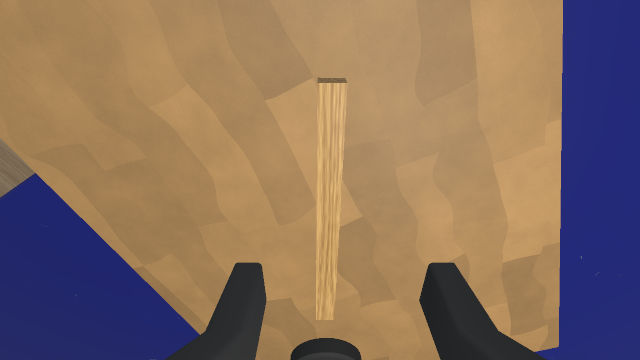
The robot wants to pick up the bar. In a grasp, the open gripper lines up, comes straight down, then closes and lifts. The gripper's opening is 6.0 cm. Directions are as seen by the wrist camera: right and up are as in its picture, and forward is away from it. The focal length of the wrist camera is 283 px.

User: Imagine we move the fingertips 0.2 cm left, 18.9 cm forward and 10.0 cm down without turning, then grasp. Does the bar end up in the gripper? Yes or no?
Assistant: Yes
